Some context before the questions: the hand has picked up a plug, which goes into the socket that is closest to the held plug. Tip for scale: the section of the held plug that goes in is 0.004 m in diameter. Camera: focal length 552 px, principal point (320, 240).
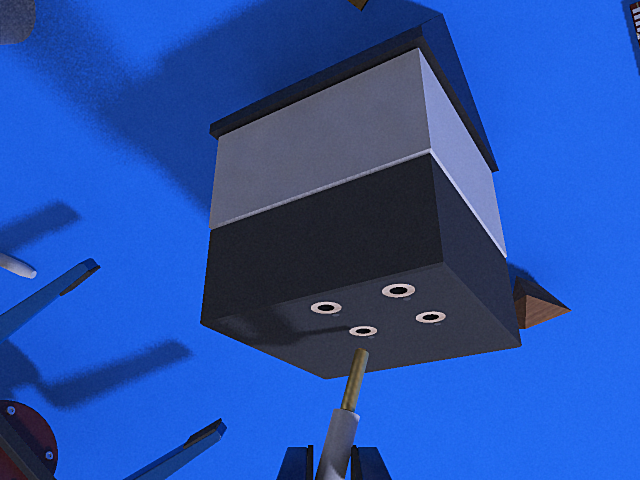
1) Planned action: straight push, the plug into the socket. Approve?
No. Tilt the plug's back end 16° right, pivoting on its tip. Move the plug 5 mm away from the camera. Then push it straight in.
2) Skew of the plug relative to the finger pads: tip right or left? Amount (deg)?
16° right
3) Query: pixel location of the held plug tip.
(362, 350)
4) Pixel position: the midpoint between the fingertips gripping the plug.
(332, 462)
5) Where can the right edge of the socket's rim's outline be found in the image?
(370, 330)
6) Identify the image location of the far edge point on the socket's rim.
(363, 333)
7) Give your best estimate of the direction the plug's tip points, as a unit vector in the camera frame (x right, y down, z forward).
[0.28, -0.84, 0.47]
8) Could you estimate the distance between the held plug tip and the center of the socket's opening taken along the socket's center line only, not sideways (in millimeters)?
8
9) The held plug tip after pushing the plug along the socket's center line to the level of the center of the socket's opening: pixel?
(361, 324)
